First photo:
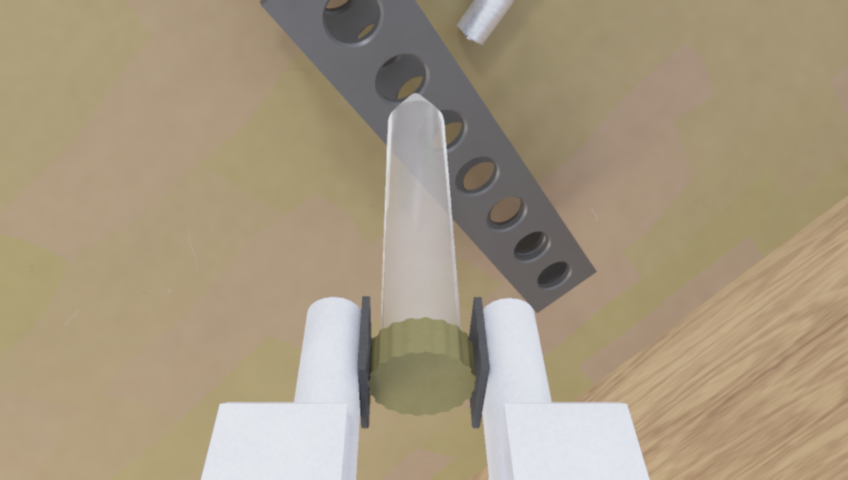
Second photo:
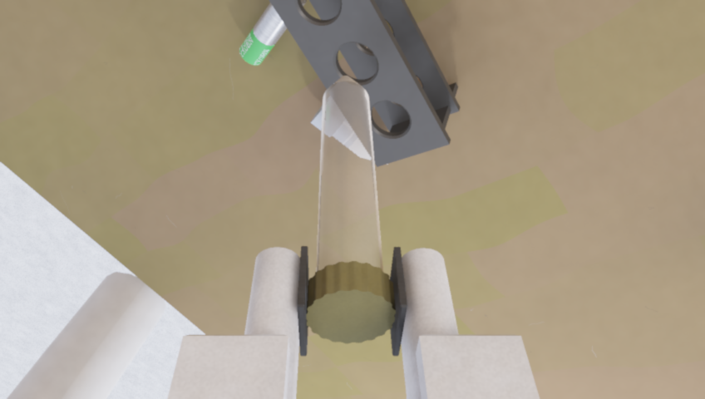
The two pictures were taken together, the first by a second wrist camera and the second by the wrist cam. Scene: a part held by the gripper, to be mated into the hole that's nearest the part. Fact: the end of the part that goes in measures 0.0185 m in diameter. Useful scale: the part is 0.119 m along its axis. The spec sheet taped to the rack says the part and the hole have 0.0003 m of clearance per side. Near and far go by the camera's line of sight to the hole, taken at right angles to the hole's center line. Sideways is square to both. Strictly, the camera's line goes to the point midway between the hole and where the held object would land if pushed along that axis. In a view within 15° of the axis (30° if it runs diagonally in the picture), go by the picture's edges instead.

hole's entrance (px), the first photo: (402, 80)
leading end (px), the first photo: (415, 99)
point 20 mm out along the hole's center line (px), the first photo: (420, 106)
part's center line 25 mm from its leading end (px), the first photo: (416, 139)
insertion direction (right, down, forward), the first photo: [-0.34, -0.63, 0.70]
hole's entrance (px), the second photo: (355, 64)
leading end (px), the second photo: (345, 80)
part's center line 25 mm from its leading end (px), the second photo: (346, 113)
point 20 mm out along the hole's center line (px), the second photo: (341, 86)
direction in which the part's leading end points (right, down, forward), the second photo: [-0.02, -0.67, 0.74]
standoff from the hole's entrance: 15 mm
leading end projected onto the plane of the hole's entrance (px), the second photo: (355, 64)
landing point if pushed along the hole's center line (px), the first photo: (402, 80)

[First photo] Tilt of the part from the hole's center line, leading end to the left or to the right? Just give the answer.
right

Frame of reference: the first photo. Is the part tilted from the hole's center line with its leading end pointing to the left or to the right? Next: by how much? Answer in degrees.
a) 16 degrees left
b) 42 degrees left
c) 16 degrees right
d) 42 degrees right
c

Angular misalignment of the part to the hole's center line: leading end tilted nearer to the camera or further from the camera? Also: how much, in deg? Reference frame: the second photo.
further, 9 degrees

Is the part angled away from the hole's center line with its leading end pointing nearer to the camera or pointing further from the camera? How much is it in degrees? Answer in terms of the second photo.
further, 9 degrees
